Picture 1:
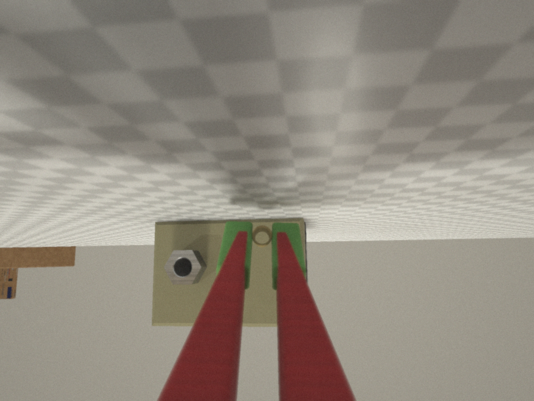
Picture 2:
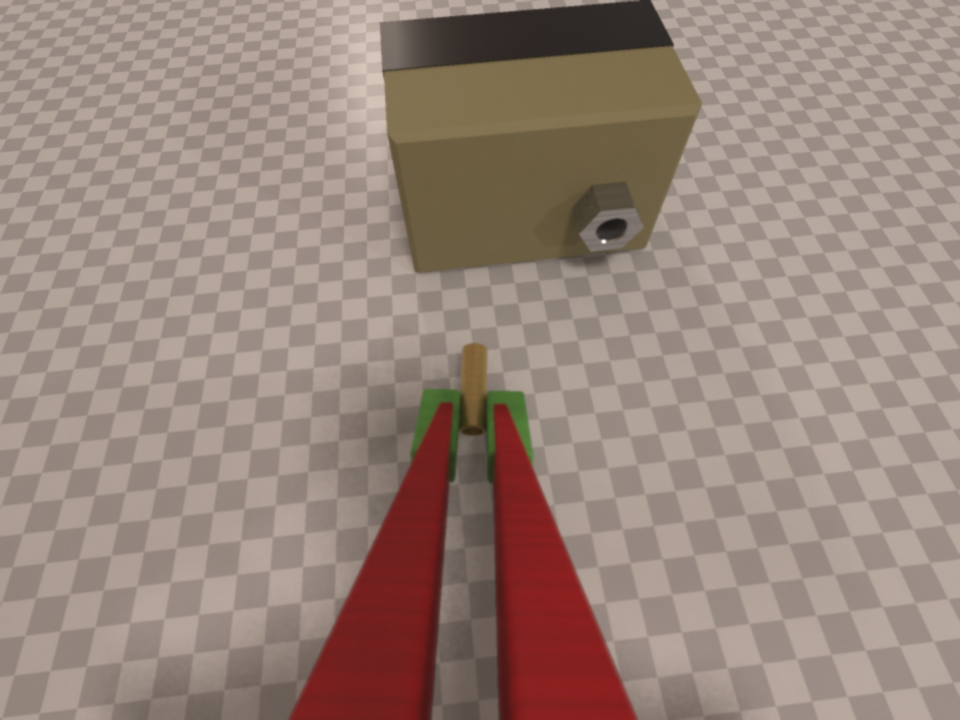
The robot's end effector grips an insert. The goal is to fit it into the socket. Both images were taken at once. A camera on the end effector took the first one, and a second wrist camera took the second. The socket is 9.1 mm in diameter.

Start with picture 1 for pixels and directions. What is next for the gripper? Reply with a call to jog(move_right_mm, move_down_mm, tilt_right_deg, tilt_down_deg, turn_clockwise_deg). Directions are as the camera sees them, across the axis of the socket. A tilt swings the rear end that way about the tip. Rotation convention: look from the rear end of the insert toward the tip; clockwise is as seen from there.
jog(-43.0, 12.2, -8, -1, 0)
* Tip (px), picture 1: (262, 238)
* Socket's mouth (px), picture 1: (182, 267)
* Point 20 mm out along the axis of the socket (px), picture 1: (166, 268)
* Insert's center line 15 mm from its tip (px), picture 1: (262, 236)
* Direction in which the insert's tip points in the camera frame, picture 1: [-0.01, 0.14, 0.99]
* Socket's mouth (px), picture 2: (611, 230)
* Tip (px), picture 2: (474, 349)
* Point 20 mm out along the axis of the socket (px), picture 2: (629, 286)
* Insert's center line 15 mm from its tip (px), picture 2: (473, 398)
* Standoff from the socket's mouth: 27.5 mm
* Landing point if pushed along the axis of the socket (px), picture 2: (464, 272)
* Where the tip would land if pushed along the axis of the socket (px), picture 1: (269, 241)
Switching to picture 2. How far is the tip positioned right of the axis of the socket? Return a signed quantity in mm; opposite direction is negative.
-44.7
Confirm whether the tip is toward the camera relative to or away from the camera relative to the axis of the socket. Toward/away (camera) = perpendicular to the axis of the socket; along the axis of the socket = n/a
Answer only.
Away
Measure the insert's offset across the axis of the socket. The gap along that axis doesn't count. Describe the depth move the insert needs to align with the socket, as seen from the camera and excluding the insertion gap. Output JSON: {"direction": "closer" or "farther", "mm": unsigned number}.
{"direction": "closer", "mm": 1.7}
